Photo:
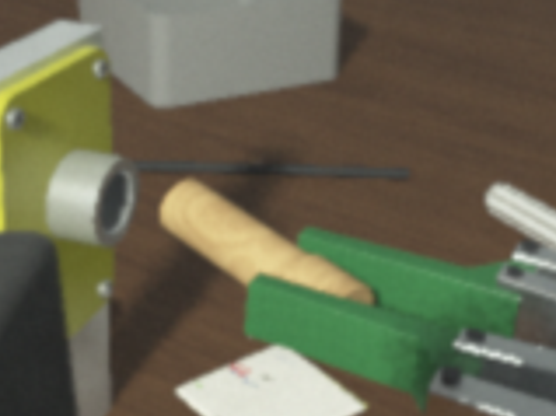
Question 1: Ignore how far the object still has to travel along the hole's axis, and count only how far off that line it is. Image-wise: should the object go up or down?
Down
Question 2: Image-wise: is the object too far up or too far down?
Too far up
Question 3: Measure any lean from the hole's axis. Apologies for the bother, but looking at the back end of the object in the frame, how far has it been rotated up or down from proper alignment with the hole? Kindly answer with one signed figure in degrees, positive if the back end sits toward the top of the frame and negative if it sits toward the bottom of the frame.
-17.5°
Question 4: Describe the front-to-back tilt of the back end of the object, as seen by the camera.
Leaning toward the camera
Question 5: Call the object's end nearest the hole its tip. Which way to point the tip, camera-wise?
Toward the camera.
